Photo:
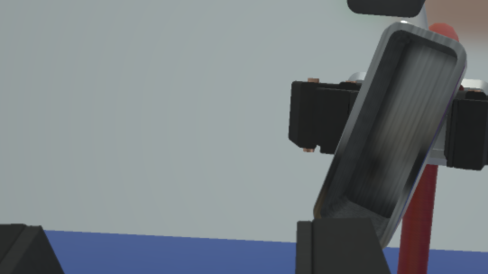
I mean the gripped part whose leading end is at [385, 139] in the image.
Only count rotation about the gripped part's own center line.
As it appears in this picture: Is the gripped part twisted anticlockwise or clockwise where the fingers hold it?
Clockwise
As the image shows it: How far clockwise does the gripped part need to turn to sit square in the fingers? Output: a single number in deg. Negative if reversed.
-17.7
